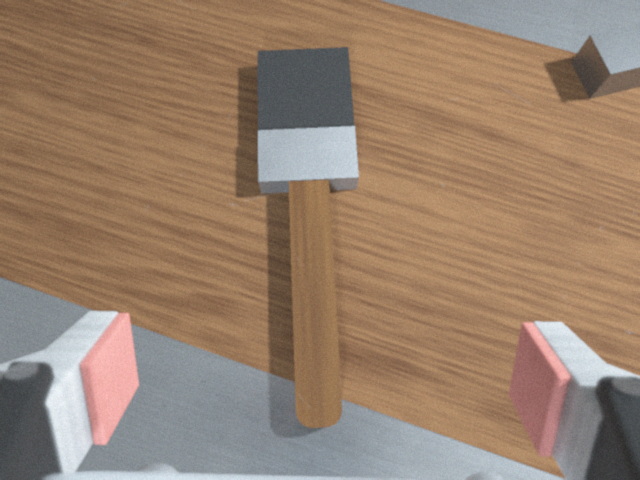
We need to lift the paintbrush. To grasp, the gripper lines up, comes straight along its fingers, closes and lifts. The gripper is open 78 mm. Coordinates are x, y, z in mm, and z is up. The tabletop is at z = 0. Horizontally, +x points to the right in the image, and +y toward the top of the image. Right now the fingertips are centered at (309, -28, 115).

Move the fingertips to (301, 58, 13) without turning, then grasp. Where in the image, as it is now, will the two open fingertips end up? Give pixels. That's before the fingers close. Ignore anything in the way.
(219, 180) and (393, 184)

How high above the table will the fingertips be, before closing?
13 mm

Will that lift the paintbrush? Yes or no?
Yes

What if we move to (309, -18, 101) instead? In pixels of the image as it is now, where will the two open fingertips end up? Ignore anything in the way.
(159, 314) and (488, 322)
